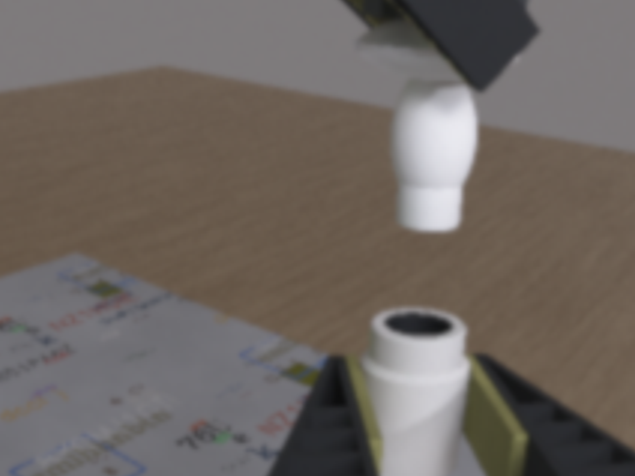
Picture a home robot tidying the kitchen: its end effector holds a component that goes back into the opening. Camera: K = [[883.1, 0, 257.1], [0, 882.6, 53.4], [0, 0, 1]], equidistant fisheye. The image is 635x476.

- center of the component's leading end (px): (427, 222)
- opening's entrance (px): (418, 324)
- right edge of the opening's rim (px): (450, 326)
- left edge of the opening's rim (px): (387, 321)
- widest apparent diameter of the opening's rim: 63 px
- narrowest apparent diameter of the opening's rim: 22 px
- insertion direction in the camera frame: [-0.03, 1.00, 0.07]
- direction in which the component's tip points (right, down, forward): [-0.04, 1.00, 0.07]
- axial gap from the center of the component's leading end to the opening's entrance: 19.8 mm
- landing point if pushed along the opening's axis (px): (418, 324)

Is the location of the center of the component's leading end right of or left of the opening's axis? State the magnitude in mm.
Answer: 0.1 mm right
